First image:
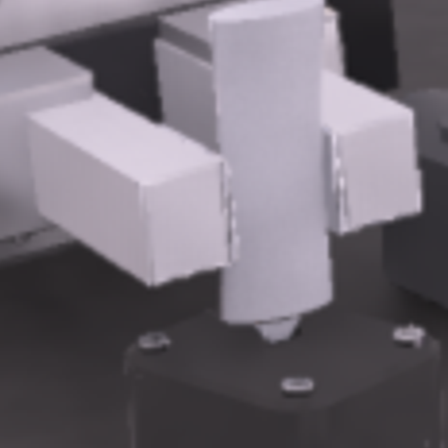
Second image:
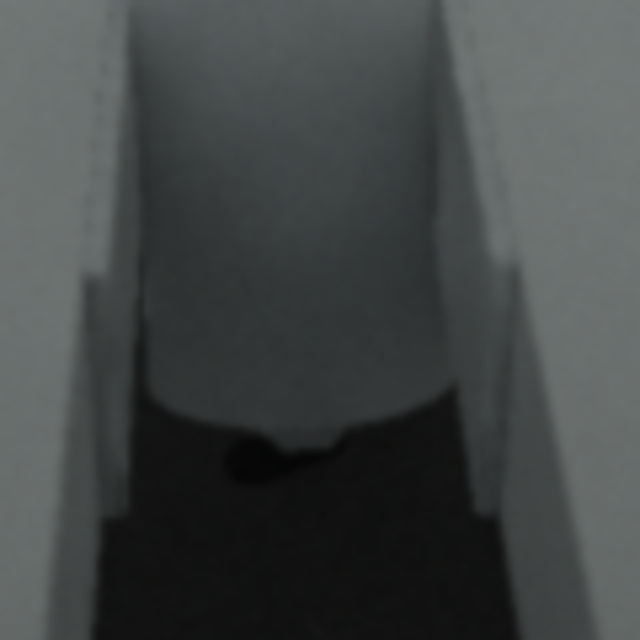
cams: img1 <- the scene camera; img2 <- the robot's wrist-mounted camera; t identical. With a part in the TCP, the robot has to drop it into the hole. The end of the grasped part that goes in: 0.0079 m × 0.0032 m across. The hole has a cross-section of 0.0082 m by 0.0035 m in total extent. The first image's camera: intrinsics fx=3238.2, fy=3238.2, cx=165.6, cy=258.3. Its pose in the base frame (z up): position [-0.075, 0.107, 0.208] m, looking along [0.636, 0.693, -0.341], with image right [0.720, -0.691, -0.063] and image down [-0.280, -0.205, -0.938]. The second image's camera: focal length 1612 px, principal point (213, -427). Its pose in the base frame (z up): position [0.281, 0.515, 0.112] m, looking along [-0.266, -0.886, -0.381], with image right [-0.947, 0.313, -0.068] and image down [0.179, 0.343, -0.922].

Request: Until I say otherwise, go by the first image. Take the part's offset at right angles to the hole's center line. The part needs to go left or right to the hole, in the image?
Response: Right
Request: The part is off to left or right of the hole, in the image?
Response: Left
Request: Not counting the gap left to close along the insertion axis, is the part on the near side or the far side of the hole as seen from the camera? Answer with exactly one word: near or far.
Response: near
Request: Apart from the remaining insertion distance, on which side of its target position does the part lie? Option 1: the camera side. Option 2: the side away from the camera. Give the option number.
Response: 1
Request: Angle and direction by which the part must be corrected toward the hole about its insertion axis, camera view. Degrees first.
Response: 20° counterclockwise
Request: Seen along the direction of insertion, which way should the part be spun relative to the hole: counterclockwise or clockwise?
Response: It should be spun counterclockwise.
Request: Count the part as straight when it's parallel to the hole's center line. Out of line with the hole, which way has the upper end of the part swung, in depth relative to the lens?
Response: Toward the lens
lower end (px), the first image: (277, 338)
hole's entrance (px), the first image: (283, 336)
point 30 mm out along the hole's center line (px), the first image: (273, 155)
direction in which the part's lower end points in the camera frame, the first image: [0.04, 0.93, 0.38]
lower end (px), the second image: (305, 438)
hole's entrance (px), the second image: (286, 448)
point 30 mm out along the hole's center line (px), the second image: (259, 65)
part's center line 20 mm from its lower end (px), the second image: (289, 182)
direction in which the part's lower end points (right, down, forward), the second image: [0.07, 0.94, 0.34]
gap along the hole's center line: 0.2 mm
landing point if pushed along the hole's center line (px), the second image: (305, 440)
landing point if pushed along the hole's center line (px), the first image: (277, 339)
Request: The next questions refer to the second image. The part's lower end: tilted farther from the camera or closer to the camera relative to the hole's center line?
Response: closer
